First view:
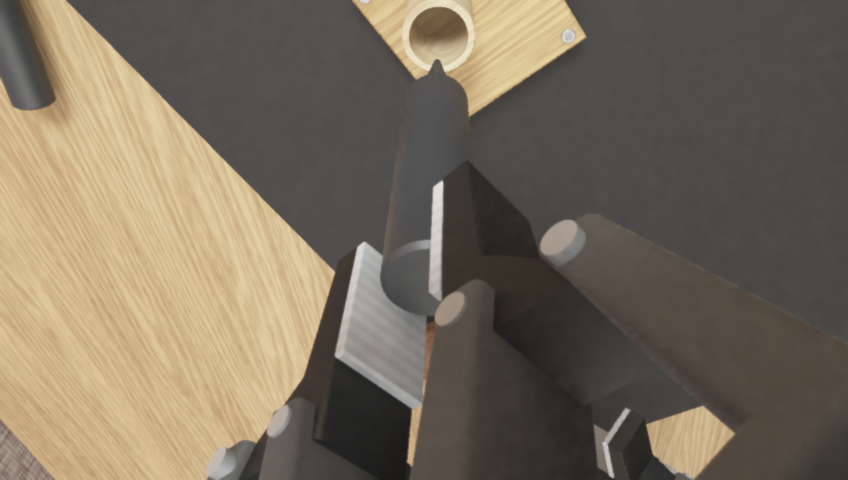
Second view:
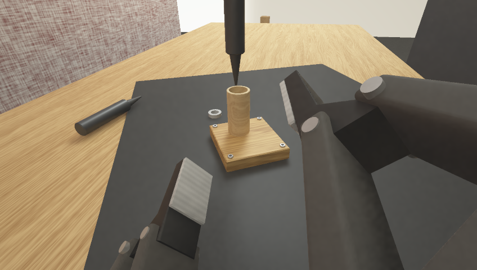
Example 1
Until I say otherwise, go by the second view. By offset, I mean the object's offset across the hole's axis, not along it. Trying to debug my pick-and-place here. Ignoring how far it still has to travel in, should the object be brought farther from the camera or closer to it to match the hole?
Farther
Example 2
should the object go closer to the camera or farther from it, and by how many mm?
farther from the camera, 5.2 mm
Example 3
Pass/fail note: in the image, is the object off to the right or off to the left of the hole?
Off to the left
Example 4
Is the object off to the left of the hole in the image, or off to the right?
It's off to the left.
